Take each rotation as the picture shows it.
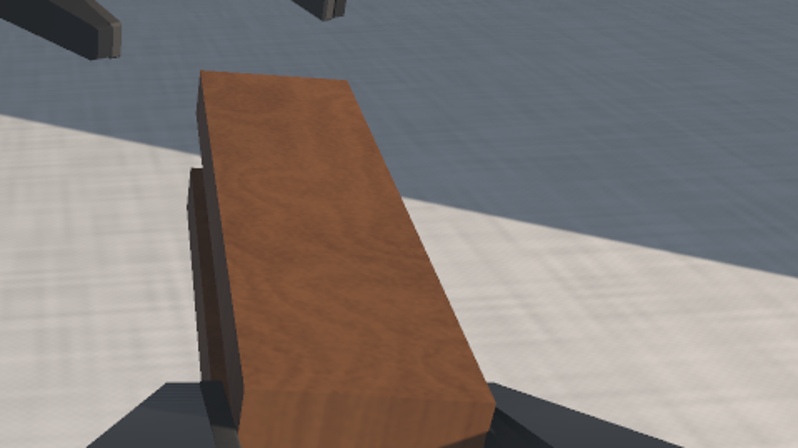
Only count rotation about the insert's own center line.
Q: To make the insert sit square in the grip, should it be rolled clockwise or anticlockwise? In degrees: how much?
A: 4 deg anticlockwise
